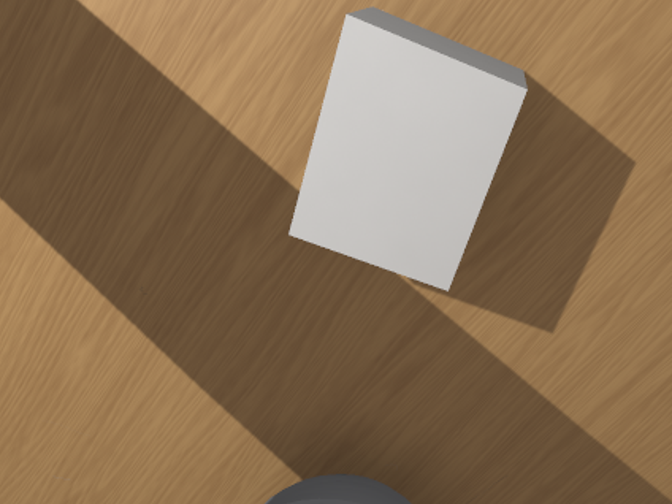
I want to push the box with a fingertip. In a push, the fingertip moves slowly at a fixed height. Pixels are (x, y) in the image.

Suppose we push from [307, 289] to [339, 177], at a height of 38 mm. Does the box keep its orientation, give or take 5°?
No

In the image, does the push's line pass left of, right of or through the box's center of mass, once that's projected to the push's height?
Left of it
